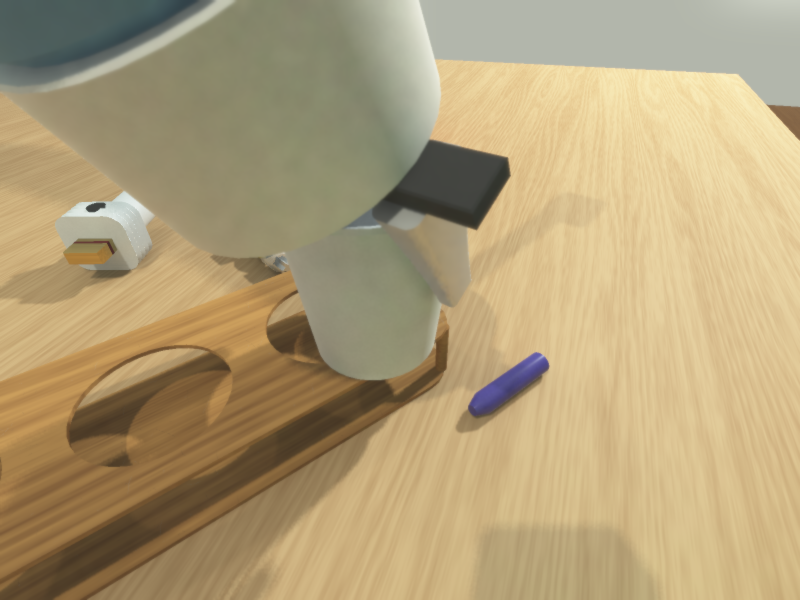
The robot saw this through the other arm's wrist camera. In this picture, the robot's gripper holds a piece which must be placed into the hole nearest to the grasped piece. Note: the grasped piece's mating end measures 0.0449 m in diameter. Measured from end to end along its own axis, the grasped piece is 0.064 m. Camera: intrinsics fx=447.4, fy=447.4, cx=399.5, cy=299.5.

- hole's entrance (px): (329, 317)
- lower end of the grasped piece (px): (376, 335)
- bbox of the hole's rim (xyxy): [265, 280, 392, 363]
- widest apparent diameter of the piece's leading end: 117 px
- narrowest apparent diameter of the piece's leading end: 79 px
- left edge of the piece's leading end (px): (317, 343)
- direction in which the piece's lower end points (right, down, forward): [0.02, 0.79, 0.62]
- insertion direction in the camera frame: [0.02, 0.79, 0.62]

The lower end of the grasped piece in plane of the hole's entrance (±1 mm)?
yes
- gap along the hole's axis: 0 mm
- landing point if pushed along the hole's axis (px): (376, 336)
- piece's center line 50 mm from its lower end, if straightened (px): (367, 219)

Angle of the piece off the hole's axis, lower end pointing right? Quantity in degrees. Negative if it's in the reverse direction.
0.0

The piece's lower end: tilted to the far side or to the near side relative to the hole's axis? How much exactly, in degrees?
0.0 deg

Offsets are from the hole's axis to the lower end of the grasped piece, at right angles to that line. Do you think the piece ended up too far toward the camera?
Yes

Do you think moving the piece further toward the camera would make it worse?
Yes

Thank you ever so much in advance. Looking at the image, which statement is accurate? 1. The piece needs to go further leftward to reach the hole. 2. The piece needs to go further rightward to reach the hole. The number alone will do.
1

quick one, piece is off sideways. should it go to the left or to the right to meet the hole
to the left
